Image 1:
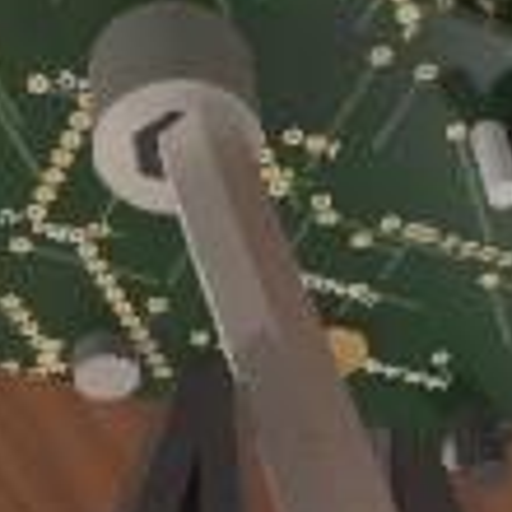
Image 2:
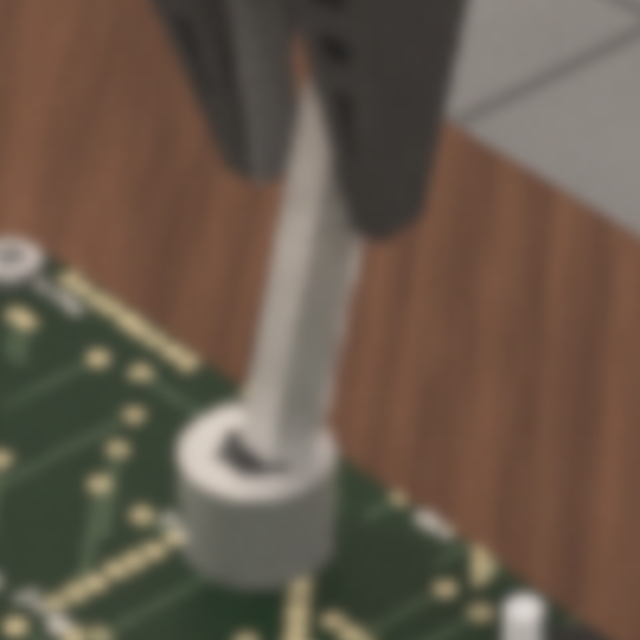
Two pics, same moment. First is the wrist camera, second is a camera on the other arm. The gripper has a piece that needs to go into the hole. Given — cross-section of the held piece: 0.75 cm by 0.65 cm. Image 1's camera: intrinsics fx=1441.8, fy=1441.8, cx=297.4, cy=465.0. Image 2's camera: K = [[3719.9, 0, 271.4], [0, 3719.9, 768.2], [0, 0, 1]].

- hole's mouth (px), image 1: (178, 149)
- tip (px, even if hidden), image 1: (200, 142)
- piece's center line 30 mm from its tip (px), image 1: (302, 421)
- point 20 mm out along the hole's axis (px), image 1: (197, 335)
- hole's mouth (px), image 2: (257, 451)
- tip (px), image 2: (279, 443)
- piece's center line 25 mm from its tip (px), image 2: (325, 209)
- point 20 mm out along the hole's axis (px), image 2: (255, 261)
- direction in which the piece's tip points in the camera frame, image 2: [-0.15, 0.71, 0.69]
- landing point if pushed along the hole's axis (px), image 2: (280, 448)
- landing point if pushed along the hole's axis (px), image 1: (199, 137)

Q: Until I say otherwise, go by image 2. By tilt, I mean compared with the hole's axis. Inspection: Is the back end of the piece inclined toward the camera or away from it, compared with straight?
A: The back end is inclined 2° toward the camera.

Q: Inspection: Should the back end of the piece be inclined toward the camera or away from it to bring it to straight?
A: The back end should be inclined 2° away from the camera.

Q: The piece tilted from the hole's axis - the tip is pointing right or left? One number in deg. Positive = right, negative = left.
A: -9

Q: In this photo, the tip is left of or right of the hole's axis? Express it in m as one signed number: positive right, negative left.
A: 0.002

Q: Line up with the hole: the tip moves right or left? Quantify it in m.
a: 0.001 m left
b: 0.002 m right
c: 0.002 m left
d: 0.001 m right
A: c
